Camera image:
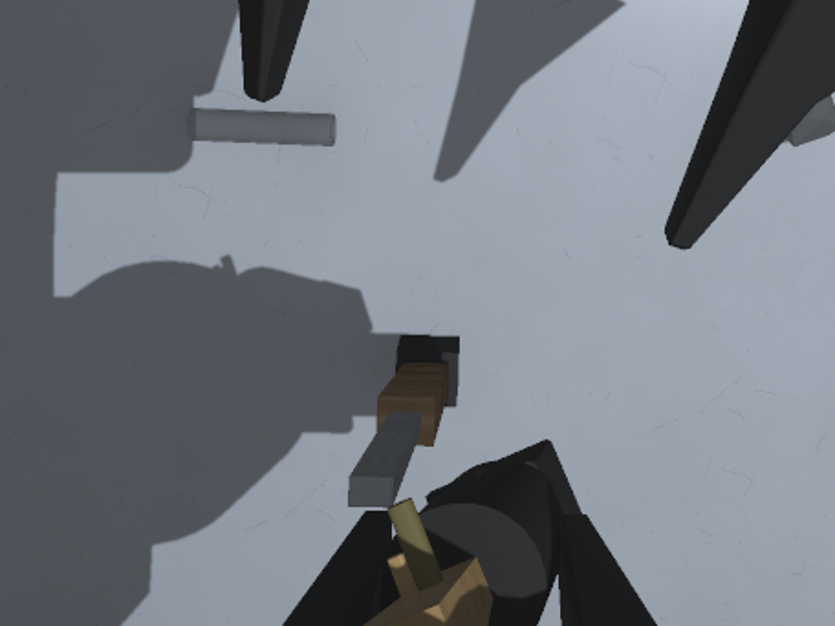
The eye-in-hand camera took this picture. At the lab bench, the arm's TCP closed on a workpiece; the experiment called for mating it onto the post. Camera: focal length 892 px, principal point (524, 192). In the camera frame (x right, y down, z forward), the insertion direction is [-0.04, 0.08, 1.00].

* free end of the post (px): (370, 492)
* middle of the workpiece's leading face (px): (521, 497)
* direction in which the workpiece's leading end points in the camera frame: [0.16, 0.10, 0.98]
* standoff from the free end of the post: 5.4 mm
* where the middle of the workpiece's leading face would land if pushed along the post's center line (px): (520, 488)
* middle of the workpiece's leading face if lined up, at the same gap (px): (366, 501)

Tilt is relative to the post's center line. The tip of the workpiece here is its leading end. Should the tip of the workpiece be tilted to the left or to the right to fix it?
The tip should be tilted to the left.

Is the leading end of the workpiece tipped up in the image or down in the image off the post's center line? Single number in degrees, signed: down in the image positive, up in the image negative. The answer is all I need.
1

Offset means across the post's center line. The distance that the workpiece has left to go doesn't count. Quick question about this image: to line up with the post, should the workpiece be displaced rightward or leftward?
It should be displaced leftward.

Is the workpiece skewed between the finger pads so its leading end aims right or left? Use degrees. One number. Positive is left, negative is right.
-12

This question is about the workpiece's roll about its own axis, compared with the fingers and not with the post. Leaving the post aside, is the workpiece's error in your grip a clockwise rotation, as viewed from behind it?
No

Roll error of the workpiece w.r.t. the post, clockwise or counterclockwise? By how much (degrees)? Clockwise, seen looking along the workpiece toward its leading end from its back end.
counterclockwise, 26°

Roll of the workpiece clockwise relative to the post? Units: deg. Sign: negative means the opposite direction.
-26
